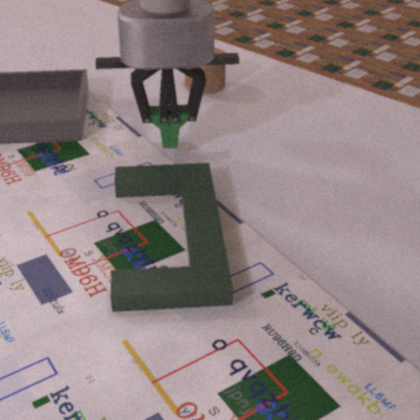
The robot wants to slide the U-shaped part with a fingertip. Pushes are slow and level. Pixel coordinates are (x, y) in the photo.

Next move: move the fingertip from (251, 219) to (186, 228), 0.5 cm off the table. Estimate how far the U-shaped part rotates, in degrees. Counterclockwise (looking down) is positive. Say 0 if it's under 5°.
0
